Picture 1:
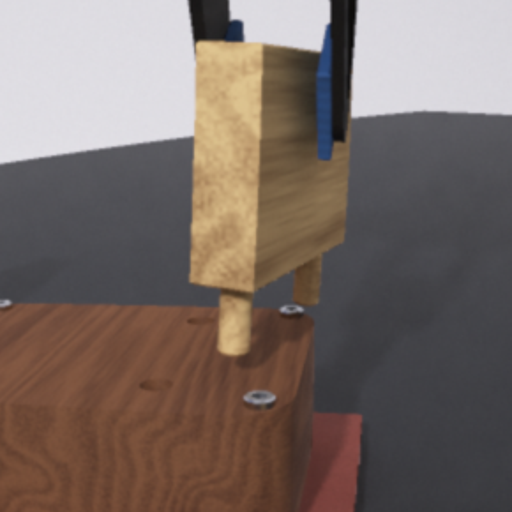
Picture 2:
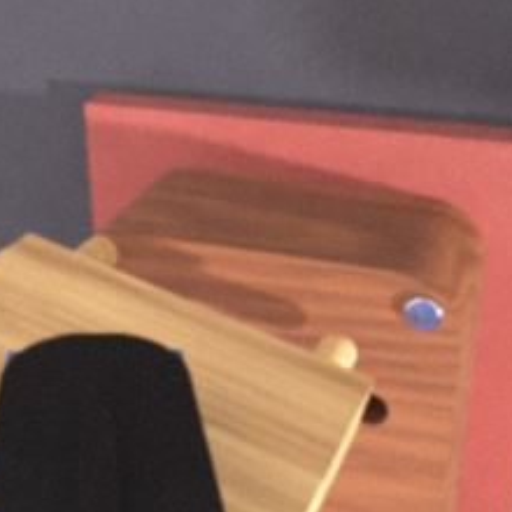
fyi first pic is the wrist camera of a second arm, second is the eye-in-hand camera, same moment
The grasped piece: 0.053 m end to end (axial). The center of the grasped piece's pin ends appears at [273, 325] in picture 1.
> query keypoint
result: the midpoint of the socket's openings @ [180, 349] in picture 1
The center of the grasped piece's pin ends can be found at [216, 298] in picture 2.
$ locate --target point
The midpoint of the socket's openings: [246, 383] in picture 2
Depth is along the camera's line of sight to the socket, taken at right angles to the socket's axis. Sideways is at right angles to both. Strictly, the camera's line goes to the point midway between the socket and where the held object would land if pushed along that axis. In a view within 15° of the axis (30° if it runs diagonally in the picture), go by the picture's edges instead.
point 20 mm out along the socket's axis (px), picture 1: [176, 249]
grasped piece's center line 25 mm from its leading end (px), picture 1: [280, 197]
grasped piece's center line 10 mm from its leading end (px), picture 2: [191, 325]
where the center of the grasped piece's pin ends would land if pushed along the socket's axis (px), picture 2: [225, 285]
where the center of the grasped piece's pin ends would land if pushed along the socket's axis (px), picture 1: [273, 346]

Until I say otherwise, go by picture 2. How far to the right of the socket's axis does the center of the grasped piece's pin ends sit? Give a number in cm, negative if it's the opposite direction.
-1.16

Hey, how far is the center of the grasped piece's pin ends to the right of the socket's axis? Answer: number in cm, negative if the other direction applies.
-1.16

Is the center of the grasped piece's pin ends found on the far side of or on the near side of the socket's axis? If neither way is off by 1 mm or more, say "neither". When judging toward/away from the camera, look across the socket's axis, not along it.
near side

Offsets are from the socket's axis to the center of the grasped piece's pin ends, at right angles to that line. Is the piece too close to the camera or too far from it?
Too close

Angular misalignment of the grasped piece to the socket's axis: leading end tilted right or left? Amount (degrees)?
3 degrees right

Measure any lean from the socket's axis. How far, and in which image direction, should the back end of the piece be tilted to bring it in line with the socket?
3° to the right

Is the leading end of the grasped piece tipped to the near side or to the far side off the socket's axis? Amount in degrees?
3 degrees to the far side

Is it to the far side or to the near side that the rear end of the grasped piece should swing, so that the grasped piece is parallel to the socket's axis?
far side

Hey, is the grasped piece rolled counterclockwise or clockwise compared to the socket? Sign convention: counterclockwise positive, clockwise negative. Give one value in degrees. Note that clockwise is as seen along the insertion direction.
-14

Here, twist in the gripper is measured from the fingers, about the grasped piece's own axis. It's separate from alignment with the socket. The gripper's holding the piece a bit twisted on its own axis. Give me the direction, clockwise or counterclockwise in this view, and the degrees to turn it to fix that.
Counterclockwise, 12°

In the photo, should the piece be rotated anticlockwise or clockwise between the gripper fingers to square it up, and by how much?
It should be rotated 12° anticlockwise between the fingers.

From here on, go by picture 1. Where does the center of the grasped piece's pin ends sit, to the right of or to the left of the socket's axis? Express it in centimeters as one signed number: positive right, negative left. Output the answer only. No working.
1.82
